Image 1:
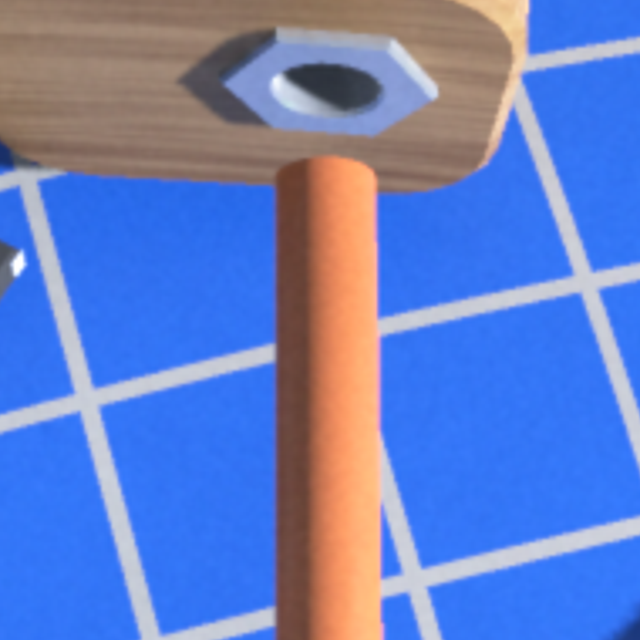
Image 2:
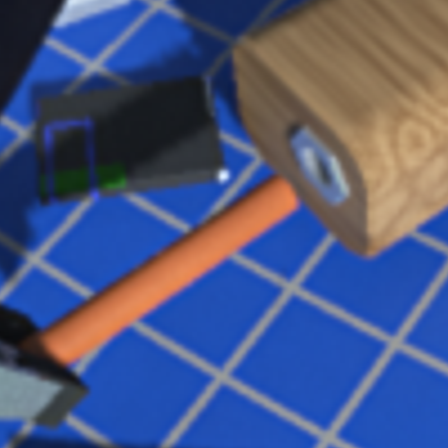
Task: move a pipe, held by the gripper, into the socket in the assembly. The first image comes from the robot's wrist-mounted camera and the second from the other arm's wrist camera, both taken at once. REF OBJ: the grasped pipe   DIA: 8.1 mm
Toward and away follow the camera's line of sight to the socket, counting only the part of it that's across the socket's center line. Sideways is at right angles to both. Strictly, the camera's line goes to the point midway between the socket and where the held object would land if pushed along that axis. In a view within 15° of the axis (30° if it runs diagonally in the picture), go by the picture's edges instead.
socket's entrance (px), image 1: (328, 91)
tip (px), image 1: (324, 179)
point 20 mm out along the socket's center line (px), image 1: (314, 308)
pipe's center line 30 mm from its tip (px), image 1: (327, 528)
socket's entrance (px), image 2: (316, 168)
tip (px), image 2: (284, 191)
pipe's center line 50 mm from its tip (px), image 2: (72, 335)
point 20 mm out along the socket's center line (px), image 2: (232, 220)
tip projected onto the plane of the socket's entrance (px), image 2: (317, 170)
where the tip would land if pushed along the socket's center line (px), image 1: (330, 94)
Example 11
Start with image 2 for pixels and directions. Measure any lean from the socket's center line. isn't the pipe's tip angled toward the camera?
no
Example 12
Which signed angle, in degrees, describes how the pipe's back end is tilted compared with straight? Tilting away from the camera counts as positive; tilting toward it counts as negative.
-3°
